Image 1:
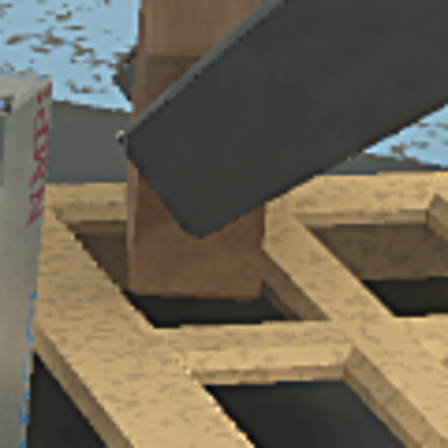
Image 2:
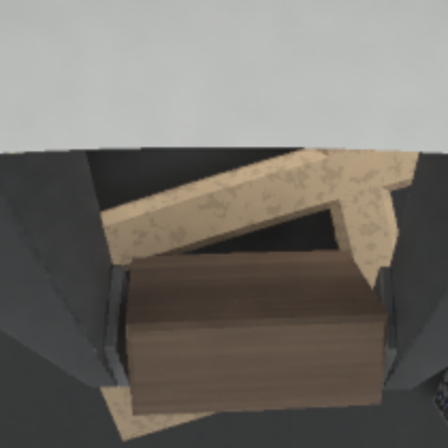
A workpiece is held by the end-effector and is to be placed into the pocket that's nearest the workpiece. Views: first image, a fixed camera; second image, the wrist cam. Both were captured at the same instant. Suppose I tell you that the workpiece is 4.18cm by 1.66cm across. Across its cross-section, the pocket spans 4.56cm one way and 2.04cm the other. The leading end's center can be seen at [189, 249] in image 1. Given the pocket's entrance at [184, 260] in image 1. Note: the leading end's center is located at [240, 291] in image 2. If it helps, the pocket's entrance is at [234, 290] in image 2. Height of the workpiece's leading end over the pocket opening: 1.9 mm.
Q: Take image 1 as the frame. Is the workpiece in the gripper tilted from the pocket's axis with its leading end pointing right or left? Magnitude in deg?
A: 0.3° right
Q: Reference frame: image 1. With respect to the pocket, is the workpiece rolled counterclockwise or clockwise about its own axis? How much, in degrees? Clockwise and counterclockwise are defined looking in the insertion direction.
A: 15.9° clockwise
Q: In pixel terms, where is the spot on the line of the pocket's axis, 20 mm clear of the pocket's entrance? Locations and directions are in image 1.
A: [196, 116]
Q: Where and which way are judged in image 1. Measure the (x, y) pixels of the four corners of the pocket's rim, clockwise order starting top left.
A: [63, 208], [205, 203], [312, 316], [161, 322]
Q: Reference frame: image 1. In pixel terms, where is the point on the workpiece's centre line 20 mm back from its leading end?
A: [200, 103]
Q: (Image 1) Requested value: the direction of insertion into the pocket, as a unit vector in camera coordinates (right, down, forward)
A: [-0.09, 0.98, 0.16]
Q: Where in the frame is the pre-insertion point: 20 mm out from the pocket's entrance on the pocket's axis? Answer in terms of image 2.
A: [246, 331]
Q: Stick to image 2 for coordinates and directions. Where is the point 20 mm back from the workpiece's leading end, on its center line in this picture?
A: [251, 334]
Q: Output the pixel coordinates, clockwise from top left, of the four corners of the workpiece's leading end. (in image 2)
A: [137, 259], [341, 253], [337, 321], [141, 329]
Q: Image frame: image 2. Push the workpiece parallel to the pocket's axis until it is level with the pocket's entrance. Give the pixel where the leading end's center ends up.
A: [239, 287]
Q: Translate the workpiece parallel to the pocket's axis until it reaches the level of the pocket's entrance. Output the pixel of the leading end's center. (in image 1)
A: [188, 263]
